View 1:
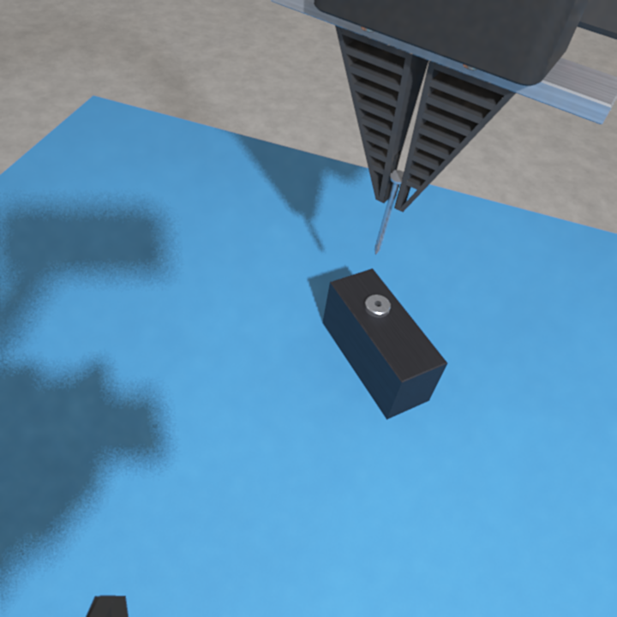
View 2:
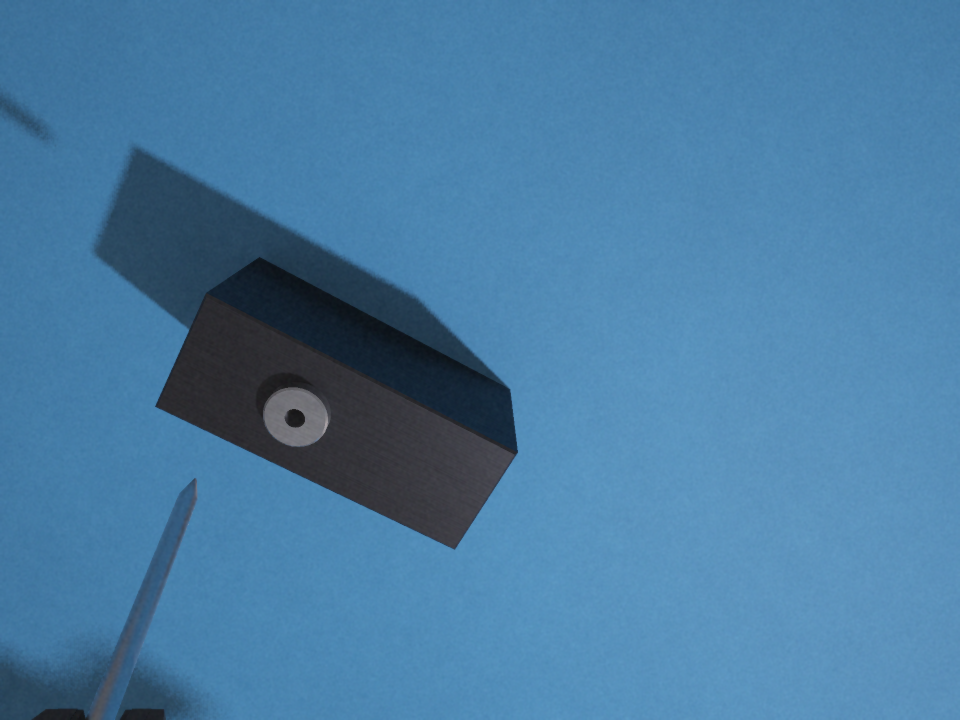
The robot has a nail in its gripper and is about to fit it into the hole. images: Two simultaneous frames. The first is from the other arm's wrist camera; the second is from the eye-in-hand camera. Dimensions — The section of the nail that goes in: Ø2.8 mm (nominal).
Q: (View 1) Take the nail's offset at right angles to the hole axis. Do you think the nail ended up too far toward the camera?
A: No
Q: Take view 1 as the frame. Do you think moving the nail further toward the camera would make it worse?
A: No
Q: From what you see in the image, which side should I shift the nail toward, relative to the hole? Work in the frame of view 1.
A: The right
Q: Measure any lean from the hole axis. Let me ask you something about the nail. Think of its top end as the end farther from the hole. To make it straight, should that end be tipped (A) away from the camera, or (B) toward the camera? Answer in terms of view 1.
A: A
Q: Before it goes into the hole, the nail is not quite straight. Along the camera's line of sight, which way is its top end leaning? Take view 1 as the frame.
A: Toward the camera
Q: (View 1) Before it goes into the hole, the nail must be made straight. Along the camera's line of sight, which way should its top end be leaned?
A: Away from the camera
